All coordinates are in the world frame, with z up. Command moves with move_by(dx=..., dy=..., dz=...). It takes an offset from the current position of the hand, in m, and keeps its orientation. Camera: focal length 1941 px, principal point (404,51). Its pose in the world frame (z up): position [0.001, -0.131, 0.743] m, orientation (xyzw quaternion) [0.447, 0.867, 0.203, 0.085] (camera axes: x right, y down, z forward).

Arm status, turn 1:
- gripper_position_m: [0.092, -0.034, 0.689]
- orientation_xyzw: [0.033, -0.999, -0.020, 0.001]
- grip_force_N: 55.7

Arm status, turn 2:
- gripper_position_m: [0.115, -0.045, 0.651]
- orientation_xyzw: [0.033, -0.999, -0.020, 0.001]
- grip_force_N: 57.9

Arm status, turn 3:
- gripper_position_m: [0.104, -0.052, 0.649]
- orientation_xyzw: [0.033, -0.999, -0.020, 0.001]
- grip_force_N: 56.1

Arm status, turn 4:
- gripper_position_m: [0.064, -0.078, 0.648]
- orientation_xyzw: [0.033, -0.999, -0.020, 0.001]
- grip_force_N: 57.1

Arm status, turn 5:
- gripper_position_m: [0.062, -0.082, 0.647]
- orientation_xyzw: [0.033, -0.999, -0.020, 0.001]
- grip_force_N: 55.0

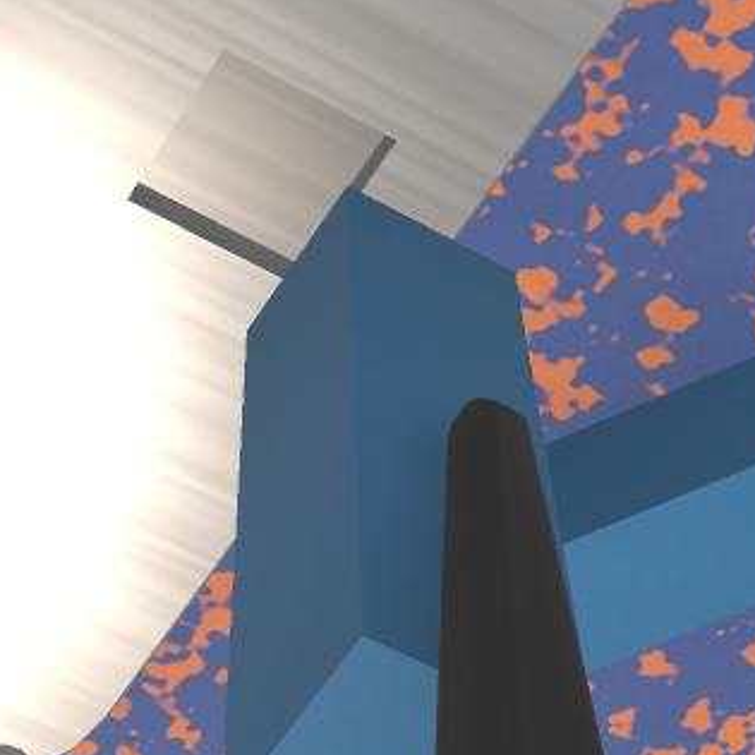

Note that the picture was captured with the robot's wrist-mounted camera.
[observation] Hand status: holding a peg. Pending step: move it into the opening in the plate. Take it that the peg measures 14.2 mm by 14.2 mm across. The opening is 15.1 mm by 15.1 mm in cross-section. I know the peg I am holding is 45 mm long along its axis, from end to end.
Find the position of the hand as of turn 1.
[0.092, -0.034, 0.689]
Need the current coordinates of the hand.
[0.062, -0.082, 0.647]
